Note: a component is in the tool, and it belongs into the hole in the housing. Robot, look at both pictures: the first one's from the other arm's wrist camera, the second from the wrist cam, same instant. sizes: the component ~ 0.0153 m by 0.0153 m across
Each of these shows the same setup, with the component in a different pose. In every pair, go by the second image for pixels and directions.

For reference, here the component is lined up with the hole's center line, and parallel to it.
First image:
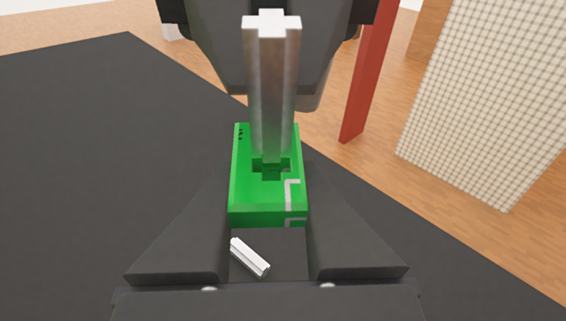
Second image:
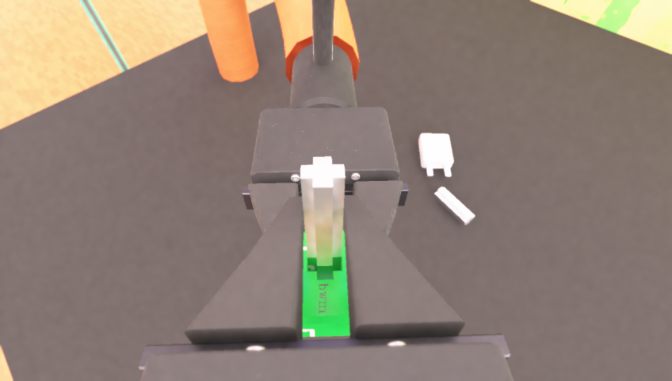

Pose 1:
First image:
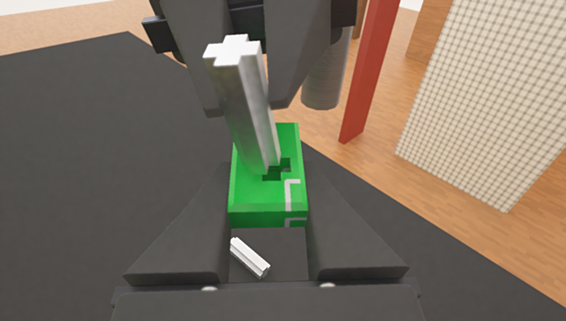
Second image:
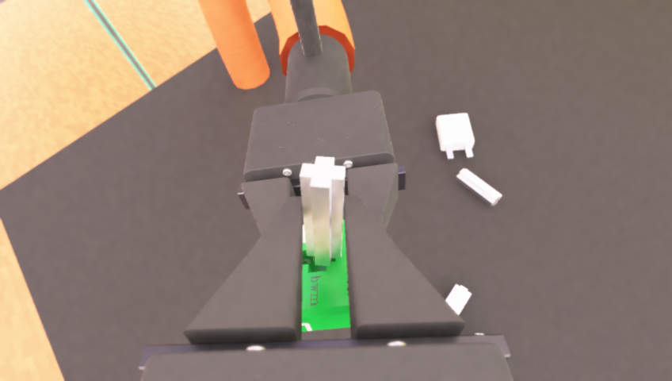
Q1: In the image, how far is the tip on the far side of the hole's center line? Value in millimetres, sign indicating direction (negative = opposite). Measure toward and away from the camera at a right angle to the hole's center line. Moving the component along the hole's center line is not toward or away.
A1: -1.1
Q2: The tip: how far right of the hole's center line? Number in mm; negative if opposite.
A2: 3.8
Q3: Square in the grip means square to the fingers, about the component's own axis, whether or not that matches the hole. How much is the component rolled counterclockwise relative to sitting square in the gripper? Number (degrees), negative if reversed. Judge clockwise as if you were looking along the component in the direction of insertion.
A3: -8
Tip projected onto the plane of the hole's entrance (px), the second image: (325, 254)
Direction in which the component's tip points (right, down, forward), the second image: [0.00, 0.69, 0.72]
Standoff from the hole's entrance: 3.1 mm

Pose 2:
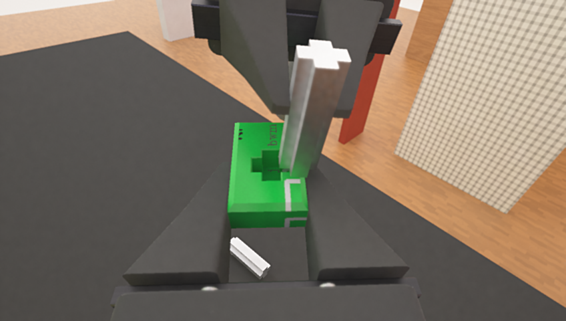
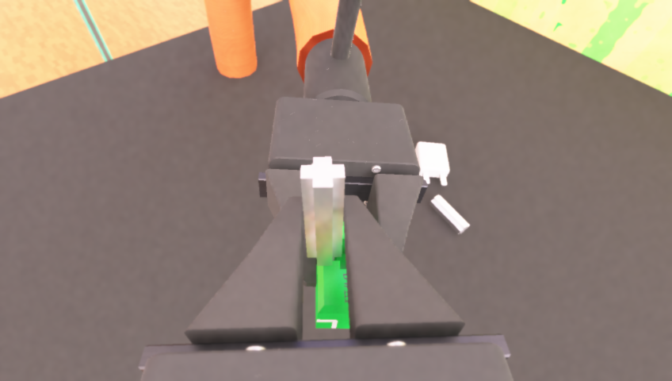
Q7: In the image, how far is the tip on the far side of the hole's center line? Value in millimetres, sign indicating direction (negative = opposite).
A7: -1.8
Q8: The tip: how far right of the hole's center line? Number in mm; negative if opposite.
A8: -10.7
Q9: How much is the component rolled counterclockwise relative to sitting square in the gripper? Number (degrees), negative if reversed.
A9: 0
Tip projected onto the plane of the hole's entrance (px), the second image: (324, 252)
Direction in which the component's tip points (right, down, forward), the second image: [0.00, 0.69, 0.72]
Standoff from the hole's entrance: 0.9 mm

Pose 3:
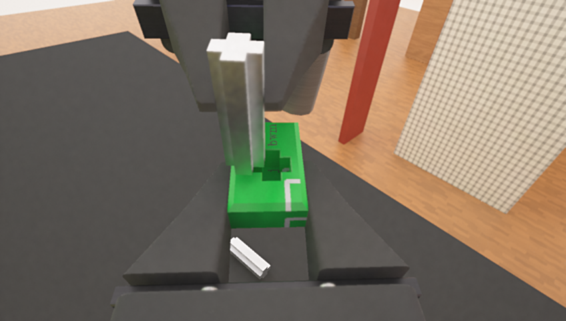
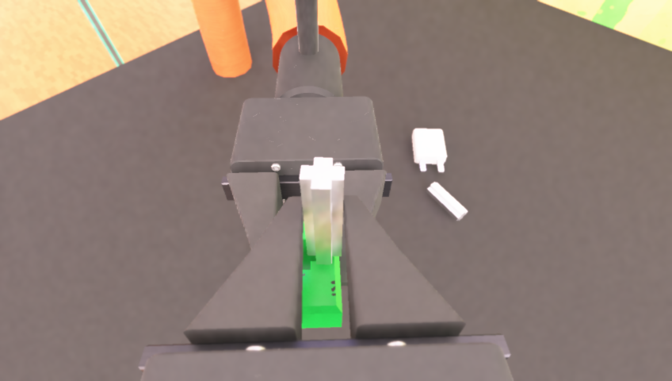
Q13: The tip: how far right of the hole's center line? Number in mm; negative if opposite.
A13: 10.4
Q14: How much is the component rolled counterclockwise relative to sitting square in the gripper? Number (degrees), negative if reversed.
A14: -4
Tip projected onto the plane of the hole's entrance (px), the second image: (324, 253)
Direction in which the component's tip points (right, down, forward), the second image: [0.00, 0.67, 0.74]
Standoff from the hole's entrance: 2.9 mm
